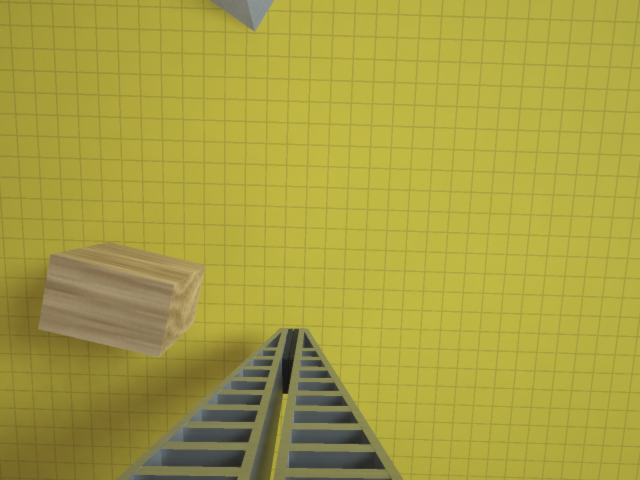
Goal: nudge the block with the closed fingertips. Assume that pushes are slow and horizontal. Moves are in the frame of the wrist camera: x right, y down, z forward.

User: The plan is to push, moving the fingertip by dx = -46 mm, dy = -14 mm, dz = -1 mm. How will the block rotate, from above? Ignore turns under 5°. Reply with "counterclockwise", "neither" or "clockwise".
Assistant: neither

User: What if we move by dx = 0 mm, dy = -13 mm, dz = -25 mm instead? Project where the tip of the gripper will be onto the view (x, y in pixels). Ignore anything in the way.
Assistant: (288, 324)

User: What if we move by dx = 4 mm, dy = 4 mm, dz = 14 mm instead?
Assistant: (306, 343)
